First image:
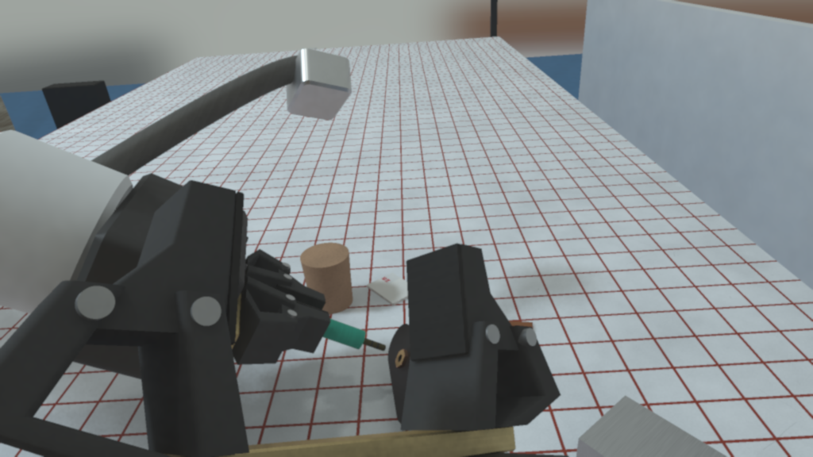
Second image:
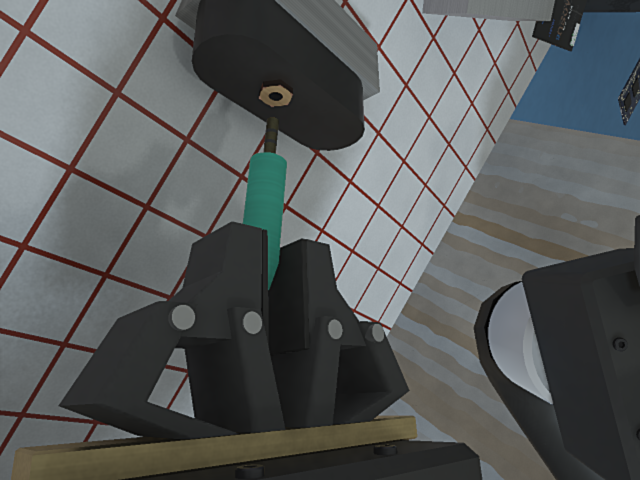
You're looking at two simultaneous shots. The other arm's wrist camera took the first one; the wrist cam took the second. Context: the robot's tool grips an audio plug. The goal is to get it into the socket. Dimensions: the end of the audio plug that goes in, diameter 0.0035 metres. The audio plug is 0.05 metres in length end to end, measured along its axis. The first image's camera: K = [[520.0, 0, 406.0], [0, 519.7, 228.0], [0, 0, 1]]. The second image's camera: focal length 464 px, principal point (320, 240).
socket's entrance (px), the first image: (399, 358)
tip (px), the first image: (384, 348)
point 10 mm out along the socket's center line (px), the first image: (383, 352)
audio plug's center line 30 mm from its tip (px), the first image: (333, 330)
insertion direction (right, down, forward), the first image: [0.86, 0.39, 0.34]
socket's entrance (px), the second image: (275, 96)
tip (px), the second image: (273, 119)
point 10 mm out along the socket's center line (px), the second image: (274, 124)
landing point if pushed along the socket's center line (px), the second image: (274, 91)
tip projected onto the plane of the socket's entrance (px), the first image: (400, 354)
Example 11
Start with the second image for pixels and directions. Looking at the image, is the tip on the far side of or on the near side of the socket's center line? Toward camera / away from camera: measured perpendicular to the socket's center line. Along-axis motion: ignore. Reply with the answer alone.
near side
